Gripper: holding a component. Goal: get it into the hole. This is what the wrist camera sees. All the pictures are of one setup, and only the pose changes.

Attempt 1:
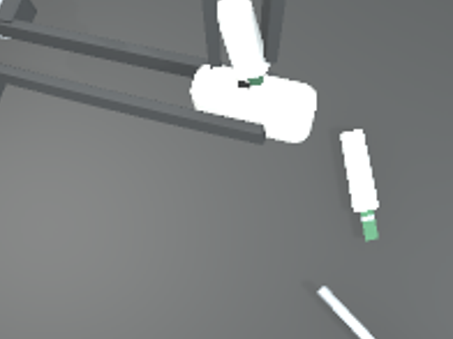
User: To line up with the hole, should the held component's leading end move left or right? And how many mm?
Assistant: Left, 4 mm
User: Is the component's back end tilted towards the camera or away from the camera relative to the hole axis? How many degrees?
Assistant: Away, 2 degrees
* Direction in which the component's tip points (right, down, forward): [0.17, 0.46, 0.87]

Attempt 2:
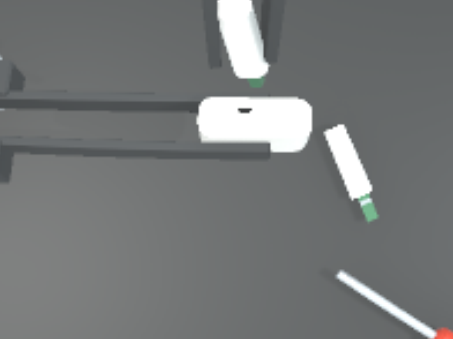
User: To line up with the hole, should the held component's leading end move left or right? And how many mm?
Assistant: Left, 3 mm
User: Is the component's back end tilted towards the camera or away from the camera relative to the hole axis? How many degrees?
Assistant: Away, 2 degrees
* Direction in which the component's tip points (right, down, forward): [0.17, 0.47, 0.86]

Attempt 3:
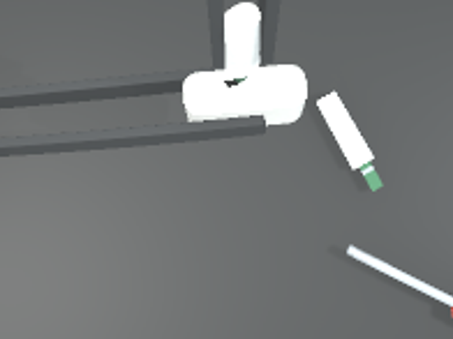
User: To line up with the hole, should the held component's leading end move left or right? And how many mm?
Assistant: Left, 3 mm
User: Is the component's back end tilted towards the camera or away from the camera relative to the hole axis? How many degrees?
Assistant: Towards, 3 degrees
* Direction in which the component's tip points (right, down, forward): [0.03, 0.37, 0.93]

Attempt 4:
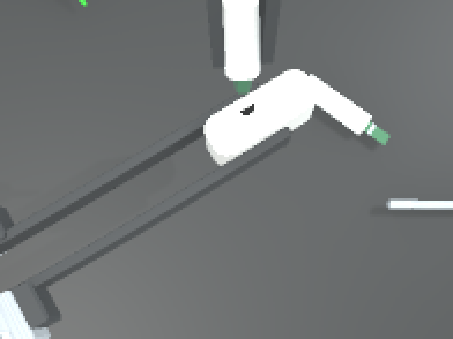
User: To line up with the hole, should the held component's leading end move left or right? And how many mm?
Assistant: Right, 2 mm
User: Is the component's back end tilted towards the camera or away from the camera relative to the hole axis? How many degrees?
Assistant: Away, 9 degrees
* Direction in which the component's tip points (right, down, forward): [0.04, 0.56, 0.83]

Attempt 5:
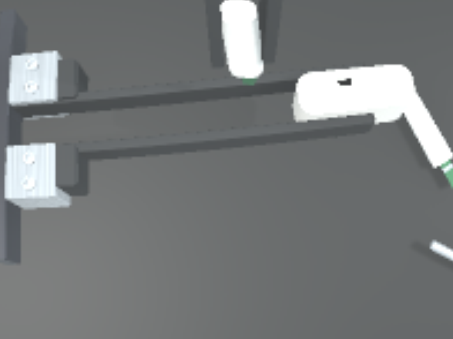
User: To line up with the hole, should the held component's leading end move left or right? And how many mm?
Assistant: Right, 28 mm
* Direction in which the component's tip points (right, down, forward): [0.09, 0.43, 0.90]

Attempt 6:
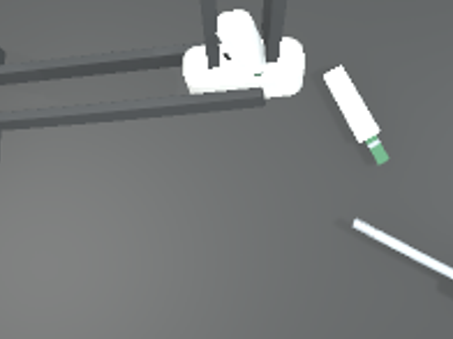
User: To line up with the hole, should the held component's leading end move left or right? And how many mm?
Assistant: Left, 7 mm
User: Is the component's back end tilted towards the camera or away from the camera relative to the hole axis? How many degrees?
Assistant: Towards, 5 degrees
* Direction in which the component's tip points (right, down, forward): [0.18, 0.30, 0.94]

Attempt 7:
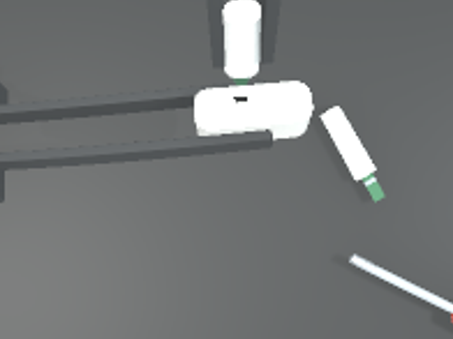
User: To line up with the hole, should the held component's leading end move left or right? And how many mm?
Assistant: 0 mm
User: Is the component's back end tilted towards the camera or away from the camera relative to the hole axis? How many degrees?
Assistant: 0 degrees
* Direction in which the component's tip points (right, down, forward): [0.02, 0.43, 0.90]

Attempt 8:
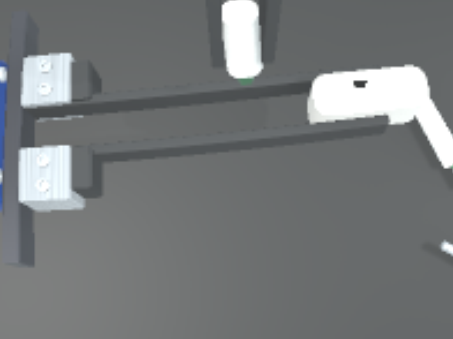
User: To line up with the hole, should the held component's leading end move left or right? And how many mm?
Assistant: Right, 33 mm
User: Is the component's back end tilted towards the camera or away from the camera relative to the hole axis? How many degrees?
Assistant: Towards, 1 degree
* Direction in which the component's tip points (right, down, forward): [0.07, 0.43, 0.90]
